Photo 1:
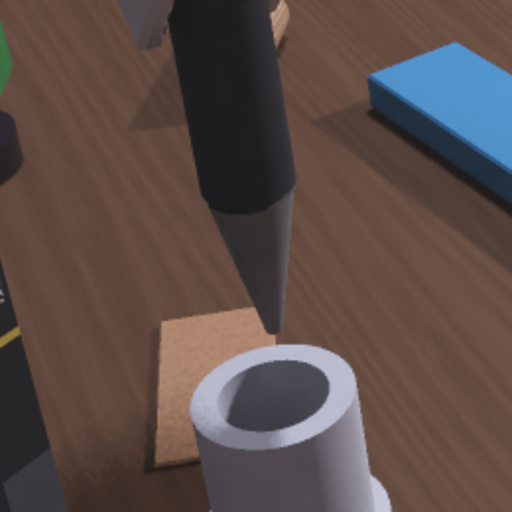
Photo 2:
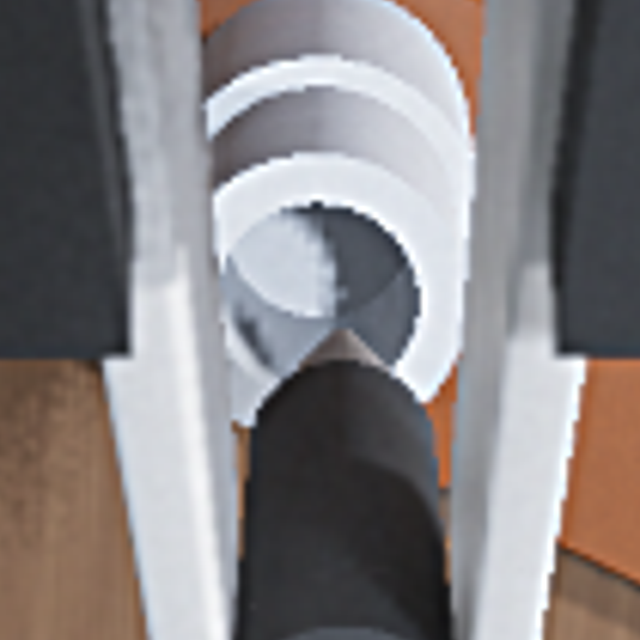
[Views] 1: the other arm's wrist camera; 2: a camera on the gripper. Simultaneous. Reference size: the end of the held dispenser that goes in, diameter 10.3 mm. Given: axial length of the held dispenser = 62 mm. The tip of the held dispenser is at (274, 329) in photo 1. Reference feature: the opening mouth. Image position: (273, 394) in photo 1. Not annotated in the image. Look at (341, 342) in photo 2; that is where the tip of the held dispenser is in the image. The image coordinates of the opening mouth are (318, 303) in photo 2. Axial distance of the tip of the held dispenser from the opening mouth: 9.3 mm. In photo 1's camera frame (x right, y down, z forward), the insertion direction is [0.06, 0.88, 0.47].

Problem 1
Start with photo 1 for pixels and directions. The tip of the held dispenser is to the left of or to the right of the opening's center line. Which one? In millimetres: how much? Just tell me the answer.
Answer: 1.5 mm right
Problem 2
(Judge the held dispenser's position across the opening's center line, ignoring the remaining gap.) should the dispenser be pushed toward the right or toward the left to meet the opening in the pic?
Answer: toward the left
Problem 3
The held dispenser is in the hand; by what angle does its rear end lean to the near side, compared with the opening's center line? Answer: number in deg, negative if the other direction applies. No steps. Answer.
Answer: 0
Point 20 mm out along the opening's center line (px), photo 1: (249, 261)
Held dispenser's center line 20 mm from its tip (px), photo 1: (249, 190)
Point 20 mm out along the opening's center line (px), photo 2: (316, 395)
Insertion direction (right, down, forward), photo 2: [-0.01, -0.42, 0.91]
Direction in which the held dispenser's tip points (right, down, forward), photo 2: [-0.01, -0.42, 0.91]
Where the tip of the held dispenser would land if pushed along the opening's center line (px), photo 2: (340, 302)
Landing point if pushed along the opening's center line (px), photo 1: (284, 389)
